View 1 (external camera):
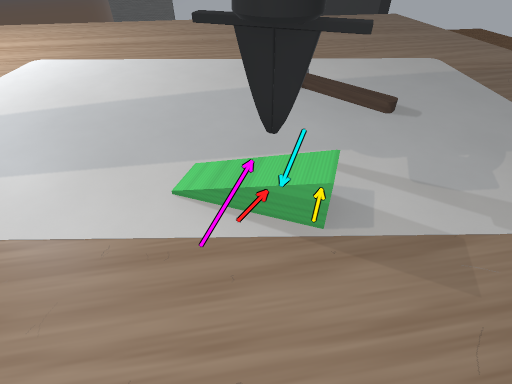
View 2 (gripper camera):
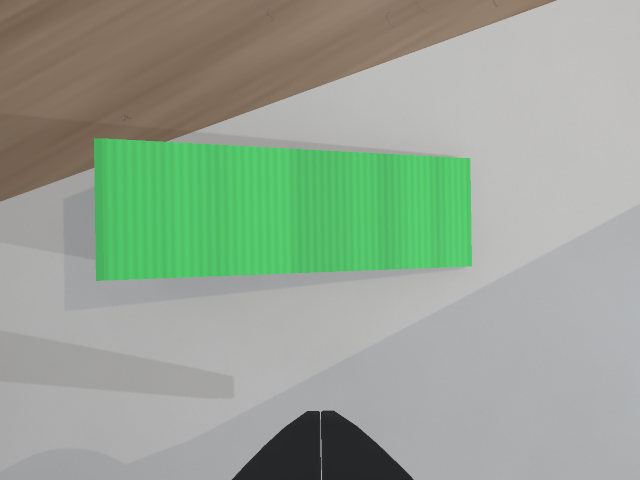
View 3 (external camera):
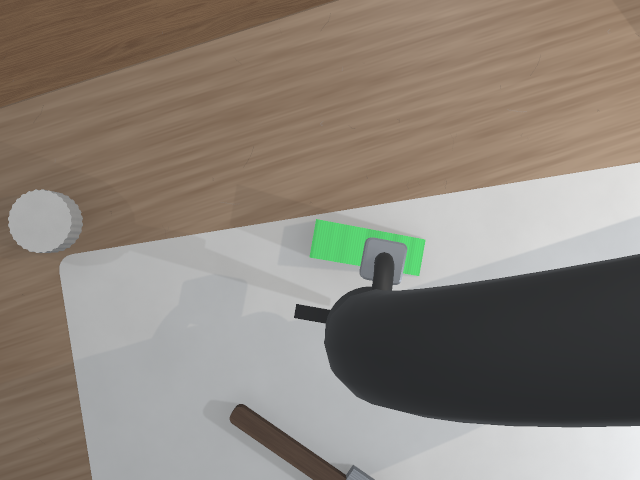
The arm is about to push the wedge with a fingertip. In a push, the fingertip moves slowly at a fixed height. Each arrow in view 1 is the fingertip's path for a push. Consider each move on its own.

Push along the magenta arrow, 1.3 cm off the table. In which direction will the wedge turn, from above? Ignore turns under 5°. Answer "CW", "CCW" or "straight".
CW

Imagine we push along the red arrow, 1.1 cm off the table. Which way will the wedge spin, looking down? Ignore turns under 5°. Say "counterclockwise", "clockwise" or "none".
none
